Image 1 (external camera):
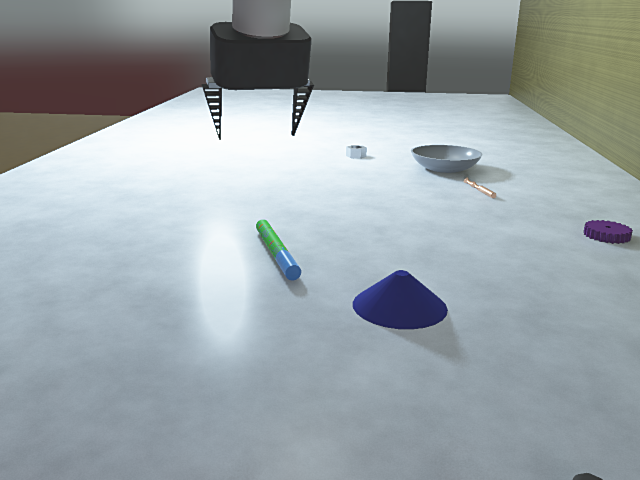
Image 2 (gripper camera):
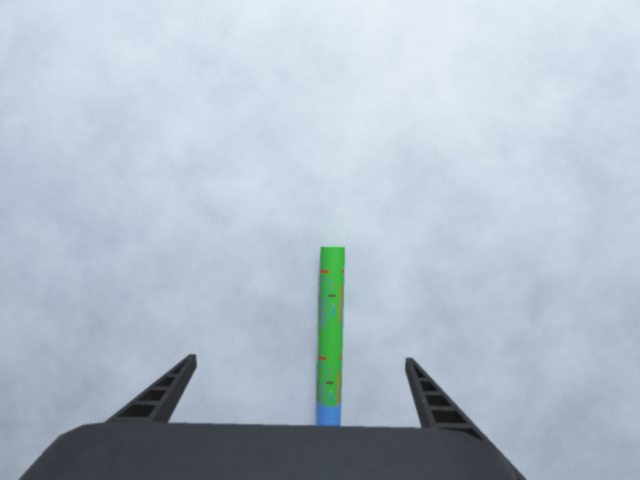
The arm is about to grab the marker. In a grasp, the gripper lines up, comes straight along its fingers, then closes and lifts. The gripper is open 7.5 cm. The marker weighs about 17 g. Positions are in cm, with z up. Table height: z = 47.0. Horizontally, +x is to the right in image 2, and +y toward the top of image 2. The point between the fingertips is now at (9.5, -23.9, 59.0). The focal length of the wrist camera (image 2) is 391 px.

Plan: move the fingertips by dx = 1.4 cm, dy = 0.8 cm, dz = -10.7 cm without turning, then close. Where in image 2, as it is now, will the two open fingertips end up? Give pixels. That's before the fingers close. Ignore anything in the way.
(275, 294) and (394, 295)

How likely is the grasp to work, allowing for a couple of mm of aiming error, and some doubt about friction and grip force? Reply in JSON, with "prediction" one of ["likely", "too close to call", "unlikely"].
{"prediction": "too close to call"}

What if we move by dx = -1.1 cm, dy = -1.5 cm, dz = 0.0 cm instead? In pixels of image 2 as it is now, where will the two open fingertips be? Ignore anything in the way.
(166, 401) and (374, 404)

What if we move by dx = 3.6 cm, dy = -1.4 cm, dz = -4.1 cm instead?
(304, 363) and (467, 366)

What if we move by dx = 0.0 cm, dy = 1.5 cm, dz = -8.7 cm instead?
(247, 286) and (376, 288)

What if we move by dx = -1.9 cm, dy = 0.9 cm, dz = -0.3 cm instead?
(147, 333) and (350, 336)
